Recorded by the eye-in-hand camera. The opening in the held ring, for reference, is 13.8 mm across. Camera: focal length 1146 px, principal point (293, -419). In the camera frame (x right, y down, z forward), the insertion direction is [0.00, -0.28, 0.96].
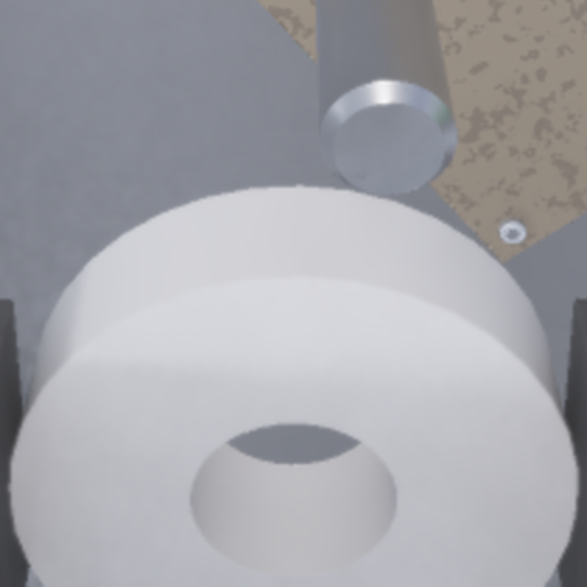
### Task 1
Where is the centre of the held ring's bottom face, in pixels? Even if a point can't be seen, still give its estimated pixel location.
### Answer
(293, 394)

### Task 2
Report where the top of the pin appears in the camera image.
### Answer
(389, 149)

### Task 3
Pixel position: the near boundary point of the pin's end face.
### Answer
(387, 102)

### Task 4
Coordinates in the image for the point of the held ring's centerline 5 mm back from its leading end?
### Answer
(293, 463)

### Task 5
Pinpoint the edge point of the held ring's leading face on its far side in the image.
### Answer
(307, 579)

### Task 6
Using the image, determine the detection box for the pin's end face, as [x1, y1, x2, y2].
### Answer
[333, 102, 445, 194]

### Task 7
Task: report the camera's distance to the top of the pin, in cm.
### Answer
11.5 cm

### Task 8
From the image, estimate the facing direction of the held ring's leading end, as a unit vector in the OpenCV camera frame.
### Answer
[0.00, -0.28, 0.96]

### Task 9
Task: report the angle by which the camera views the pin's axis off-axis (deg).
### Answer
43

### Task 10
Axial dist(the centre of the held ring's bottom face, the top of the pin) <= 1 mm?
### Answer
no

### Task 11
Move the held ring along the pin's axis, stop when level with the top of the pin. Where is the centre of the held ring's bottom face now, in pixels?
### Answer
(293, 175)

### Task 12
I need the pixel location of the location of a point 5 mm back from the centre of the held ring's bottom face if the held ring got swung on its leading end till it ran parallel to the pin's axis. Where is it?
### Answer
(293, 463)

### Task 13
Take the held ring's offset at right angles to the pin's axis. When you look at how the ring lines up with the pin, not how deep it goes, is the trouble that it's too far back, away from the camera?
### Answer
Yes

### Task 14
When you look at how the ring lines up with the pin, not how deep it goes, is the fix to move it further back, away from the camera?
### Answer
No

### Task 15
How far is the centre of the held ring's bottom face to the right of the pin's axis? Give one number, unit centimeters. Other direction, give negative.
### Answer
-0.9

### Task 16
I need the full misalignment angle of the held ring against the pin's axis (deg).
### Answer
0
